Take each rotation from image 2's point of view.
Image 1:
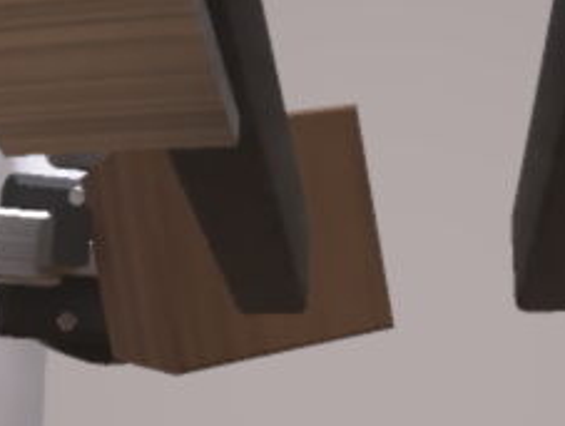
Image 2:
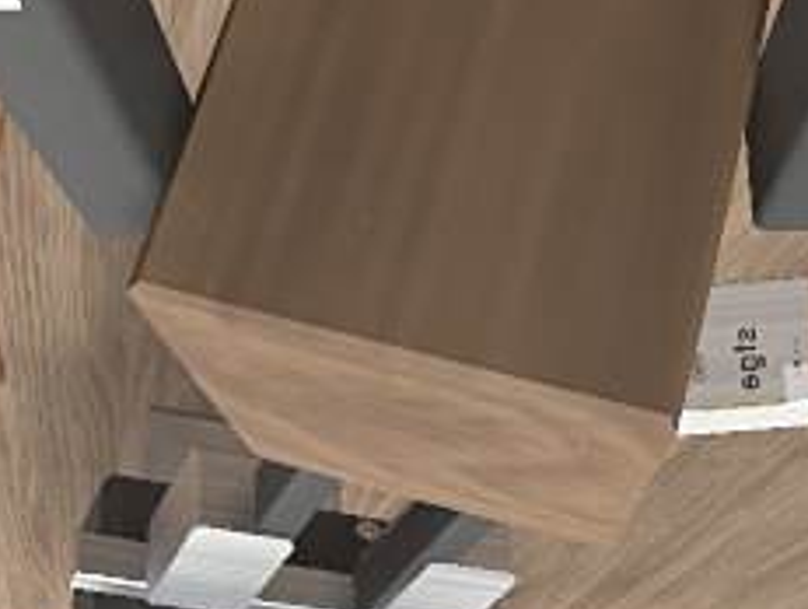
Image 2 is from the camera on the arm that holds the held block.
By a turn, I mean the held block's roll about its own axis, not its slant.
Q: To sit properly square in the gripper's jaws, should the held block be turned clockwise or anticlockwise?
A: Anticlockwise
